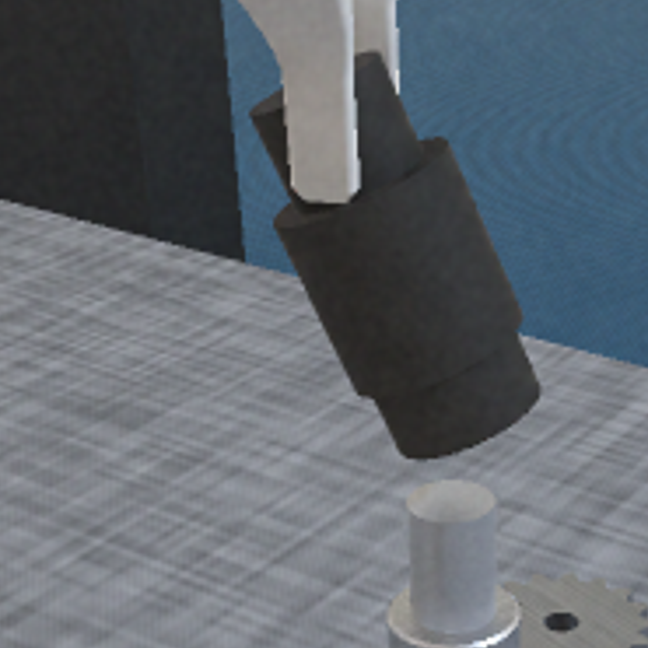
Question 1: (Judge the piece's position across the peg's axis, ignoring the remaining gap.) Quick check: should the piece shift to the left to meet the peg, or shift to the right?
It should shift to the left.

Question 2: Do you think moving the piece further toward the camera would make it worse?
No

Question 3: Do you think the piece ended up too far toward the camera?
No

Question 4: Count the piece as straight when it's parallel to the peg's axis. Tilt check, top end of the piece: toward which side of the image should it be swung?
Right

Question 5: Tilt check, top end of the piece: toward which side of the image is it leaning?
Left

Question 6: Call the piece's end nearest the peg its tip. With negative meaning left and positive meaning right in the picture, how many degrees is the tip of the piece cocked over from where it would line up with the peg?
23°

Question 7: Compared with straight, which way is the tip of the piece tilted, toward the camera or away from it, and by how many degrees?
Toward the camera, 6°

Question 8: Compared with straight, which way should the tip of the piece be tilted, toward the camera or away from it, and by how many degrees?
Away from the camera, 6°

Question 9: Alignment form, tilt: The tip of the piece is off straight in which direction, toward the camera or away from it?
The tip is off straight by 6° toward the camera.
